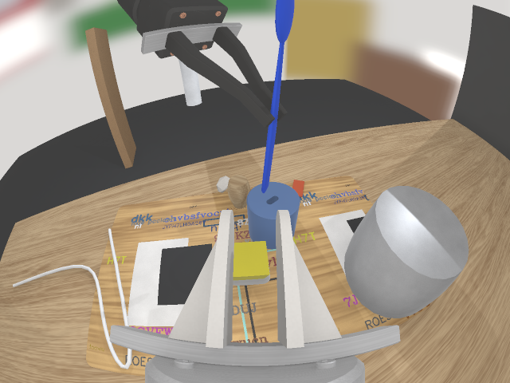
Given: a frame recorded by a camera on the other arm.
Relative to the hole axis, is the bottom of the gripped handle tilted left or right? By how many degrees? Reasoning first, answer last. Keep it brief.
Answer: Bottom at [264, 190]
50 mm back along its center line: [270, 143]
If it were straight, that would be at [264, 141]
The difference has a component of 5.8 px right
At about 1.34 px/mm, that's 5.8 / 1.34 = 4.3 mm
Its tail end leans asin(4.3 / 50) = 5° that way, so its bottom points left
Final answer: 5 degrees left
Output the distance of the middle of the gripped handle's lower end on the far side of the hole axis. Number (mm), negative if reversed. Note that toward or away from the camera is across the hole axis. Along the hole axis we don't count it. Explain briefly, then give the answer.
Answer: Bottom at [264, 190], hole at [272, 200]
Gap along the axis ≈ 19.4 mm
Pushed straight in, it lands at [264, 206]
Its miss has a component of 6.2 px toward the camera
Scale that way ≈ 0.73 px/mm
Offset = 6.2 / 0.73 = 8.5 mm
Final answer: -8.5
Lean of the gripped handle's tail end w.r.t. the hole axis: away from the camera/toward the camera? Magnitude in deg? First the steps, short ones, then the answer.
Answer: If it were straight, the gripped handle would be seen about 48° from end-on
It's seen about 45° from end-on
Its tail end leans 48 - 45 = 3° toward the camera, so its bottom points away from the camera
Final answer: 3 degrees toward
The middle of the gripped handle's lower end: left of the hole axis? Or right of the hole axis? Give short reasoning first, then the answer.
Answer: Bottom at [264, 190], hole at [272, 200]
Gap along the axis ≈ 19.4 mm
Pushed straight in, it lands at [264, 206]
Its miss has a component of 7.9 px left
Scale that way ≈ 1.03 px/mm
Offset = 7.9 / 1.03 = 7.7 mm
Final answer: left
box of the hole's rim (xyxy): [266, 196, 278, 204]
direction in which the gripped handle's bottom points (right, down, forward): [-0.06, 0.70, 0.71]
